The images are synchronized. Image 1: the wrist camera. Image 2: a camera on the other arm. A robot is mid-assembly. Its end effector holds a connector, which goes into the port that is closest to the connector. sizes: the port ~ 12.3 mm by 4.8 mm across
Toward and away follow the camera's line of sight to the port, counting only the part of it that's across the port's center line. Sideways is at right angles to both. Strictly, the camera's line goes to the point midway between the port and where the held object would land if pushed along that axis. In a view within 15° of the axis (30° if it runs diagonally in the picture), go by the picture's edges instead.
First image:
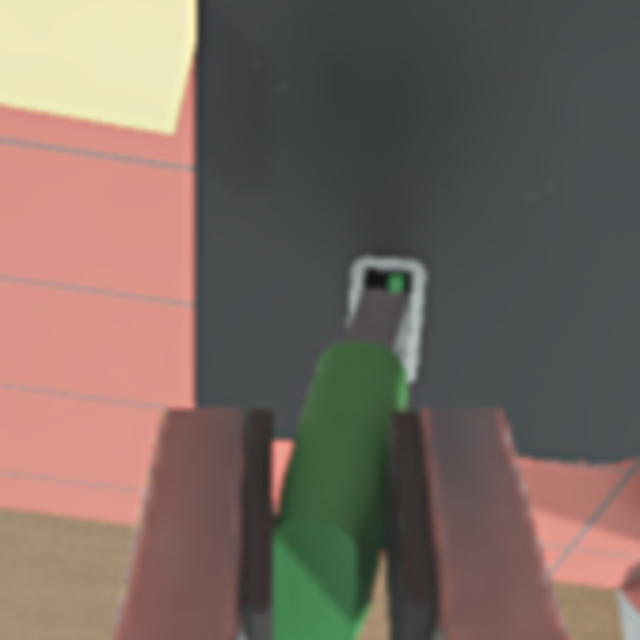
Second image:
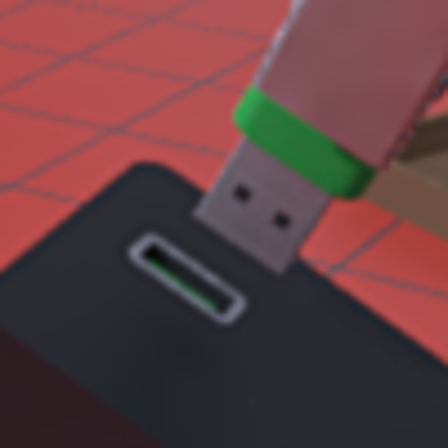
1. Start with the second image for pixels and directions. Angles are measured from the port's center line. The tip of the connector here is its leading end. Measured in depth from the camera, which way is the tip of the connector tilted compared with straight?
Toward the camera

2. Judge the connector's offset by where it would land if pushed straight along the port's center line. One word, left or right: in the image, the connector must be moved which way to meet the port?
left
